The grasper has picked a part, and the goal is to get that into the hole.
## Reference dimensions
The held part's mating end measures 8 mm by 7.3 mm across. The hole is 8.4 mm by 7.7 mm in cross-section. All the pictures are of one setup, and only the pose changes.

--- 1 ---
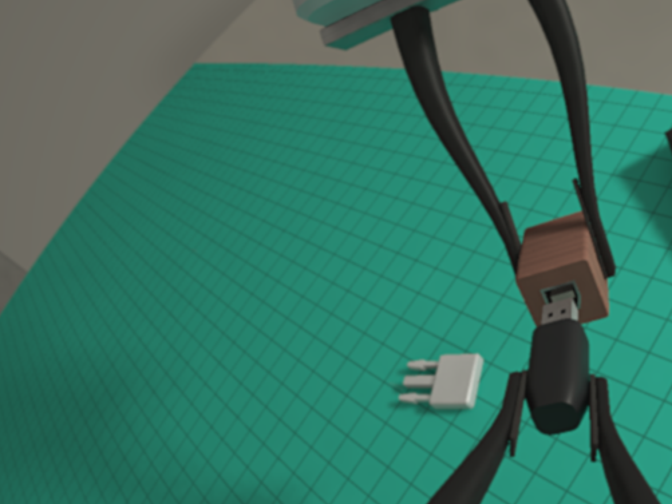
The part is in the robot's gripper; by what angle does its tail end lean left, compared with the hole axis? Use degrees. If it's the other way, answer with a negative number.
0

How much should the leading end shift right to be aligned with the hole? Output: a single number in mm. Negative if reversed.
0

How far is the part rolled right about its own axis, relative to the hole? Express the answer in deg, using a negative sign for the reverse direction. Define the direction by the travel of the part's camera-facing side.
0

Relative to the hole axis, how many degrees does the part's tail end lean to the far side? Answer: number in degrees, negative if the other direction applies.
0

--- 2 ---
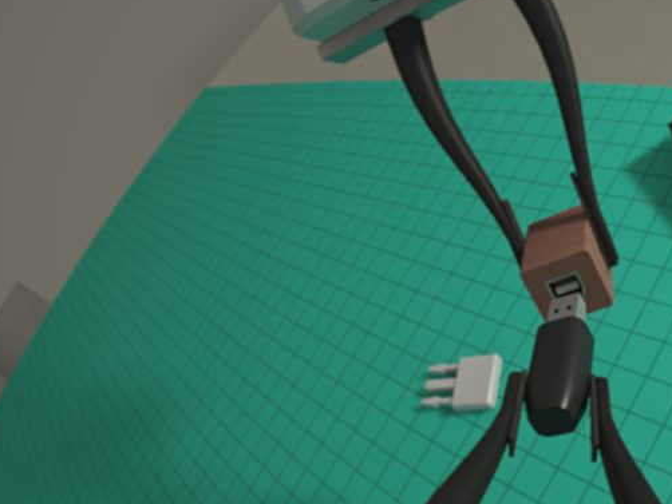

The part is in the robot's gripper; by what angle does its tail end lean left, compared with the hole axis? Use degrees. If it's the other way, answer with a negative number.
+4

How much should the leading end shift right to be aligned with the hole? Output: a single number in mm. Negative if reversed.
-1

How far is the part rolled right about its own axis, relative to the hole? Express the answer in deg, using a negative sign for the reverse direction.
0

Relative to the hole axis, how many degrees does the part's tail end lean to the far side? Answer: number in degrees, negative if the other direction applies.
+4

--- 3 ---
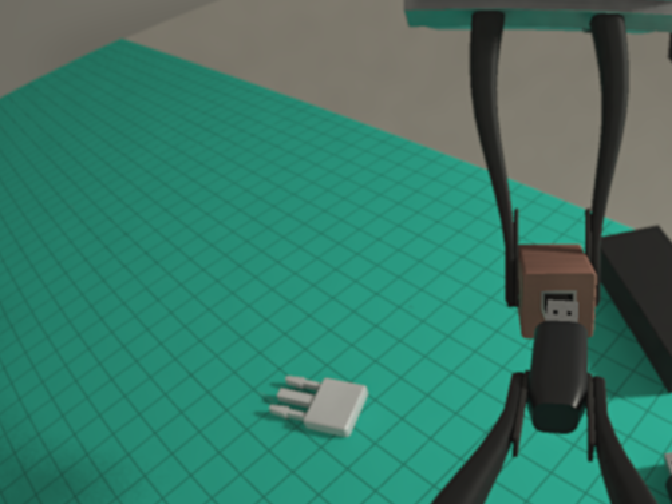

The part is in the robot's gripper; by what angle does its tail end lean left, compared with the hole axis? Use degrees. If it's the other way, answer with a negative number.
+12

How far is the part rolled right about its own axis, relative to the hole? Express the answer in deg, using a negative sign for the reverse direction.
0

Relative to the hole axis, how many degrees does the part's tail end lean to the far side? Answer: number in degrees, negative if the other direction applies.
+10

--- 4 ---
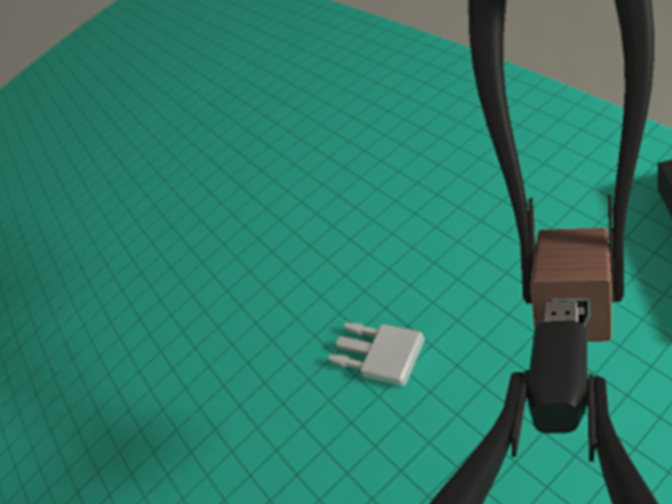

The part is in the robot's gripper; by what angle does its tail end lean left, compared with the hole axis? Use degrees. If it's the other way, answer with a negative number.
0

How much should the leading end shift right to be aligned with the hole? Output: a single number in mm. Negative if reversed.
+3

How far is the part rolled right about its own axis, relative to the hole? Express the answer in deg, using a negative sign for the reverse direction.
-2

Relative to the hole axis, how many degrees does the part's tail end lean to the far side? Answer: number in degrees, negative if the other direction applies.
0

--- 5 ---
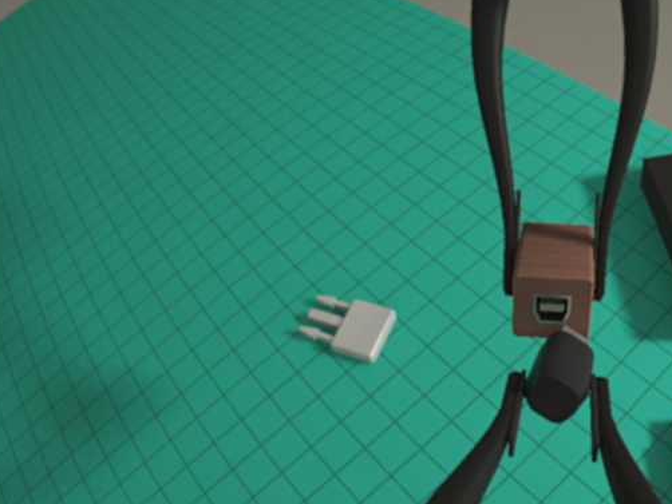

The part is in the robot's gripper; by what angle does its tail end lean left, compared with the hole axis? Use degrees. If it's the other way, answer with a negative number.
+5

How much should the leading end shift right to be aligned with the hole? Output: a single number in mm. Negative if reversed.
-5

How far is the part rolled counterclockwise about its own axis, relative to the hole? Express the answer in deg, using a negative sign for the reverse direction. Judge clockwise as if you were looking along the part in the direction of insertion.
-29

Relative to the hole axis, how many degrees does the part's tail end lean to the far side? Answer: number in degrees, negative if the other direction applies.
-21

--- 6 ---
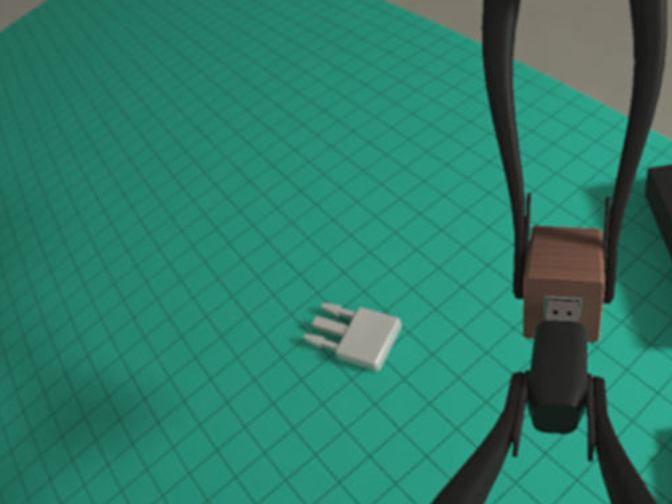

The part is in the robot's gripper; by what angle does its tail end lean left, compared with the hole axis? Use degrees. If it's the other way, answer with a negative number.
0

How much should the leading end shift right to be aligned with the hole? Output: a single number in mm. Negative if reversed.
0

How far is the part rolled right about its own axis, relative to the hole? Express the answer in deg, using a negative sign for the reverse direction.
0

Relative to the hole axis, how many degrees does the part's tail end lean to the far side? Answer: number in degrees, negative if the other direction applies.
0

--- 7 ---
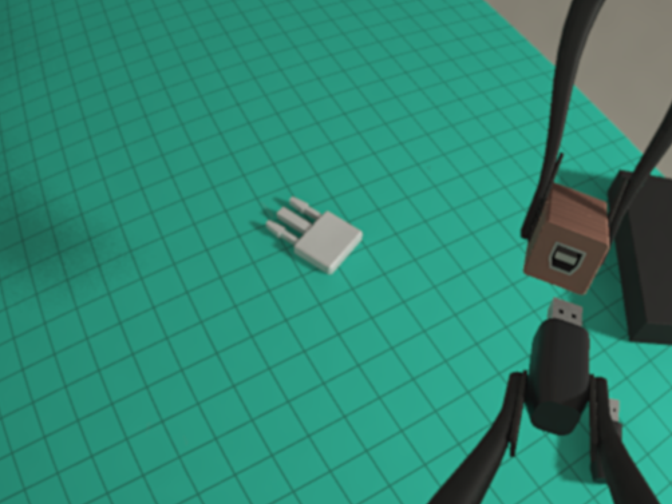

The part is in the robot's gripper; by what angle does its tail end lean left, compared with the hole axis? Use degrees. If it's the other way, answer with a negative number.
0

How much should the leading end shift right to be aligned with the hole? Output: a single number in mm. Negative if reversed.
0

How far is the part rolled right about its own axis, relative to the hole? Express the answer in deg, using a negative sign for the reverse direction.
0

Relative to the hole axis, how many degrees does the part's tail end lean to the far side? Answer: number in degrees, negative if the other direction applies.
0
